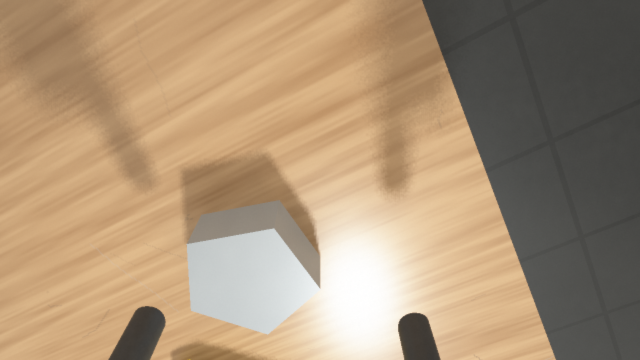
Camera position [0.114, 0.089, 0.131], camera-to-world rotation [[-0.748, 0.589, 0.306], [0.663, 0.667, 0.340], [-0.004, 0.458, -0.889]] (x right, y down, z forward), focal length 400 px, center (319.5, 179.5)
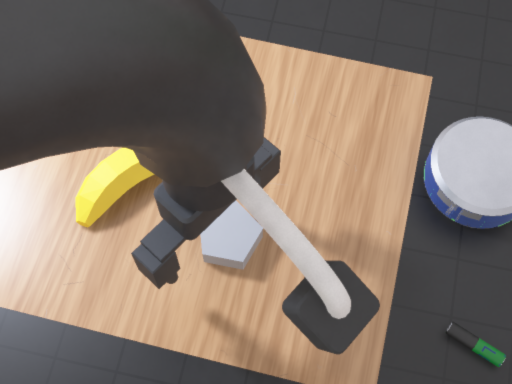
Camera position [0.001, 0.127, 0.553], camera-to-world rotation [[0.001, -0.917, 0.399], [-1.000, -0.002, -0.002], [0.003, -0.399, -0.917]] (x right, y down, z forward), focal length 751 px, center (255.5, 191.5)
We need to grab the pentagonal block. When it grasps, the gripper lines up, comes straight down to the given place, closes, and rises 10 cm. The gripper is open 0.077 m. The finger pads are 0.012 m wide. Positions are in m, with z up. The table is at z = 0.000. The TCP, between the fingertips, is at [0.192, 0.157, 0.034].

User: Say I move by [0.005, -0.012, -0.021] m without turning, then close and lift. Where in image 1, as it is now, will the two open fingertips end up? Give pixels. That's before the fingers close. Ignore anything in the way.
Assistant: [152, 263] and [358, 269]

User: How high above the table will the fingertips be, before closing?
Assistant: 0.013 m

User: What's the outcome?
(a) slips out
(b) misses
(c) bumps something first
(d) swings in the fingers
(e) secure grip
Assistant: e

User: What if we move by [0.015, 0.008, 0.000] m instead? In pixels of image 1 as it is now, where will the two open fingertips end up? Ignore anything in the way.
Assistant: [156, 350] and [376, 355]

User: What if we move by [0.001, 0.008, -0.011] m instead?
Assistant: [192, 306] and [403, 311]
